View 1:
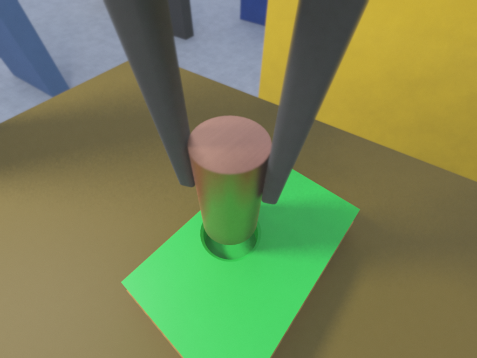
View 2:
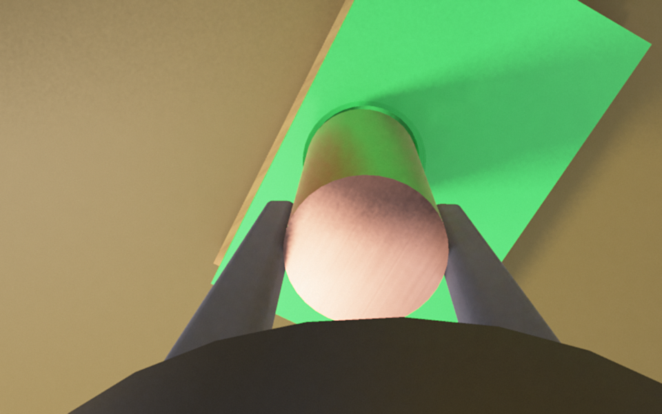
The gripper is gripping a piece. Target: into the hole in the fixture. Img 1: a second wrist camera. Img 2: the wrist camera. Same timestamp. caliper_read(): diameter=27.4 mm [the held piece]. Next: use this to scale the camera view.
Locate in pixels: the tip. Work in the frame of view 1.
(230, 219)
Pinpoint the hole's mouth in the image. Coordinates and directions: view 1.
(230, 231)
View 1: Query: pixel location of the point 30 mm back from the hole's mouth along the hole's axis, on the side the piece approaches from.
(230, 200)
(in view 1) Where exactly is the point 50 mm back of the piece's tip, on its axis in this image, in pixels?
(229, 148)
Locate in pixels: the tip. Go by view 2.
(361, 163)
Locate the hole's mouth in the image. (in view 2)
(364, 162)
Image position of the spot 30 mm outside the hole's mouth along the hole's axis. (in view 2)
(366, 200)
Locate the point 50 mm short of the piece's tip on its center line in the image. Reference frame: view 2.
(365, 246)
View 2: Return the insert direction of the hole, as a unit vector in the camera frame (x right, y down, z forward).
[0.03, -0.34, 0.94]
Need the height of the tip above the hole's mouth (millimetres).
8.9 mm
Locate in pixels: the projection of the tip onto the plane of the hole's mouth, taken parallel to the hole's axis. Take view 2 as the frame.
(361, 154)
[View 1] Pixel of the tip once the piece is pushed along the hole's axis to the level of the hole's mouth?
(230, 227)
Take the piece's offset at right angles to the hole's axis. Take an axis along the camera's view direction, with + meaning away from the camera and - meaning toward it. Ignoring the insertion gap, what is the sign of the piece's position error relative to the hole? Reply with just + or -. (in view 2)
-
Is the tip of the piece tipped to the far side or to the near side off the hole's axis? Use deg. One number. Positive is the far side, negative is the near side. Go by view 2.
0.0
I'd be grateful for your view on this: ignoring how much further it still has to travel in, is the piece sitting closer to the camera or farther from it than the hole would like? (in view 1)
farther
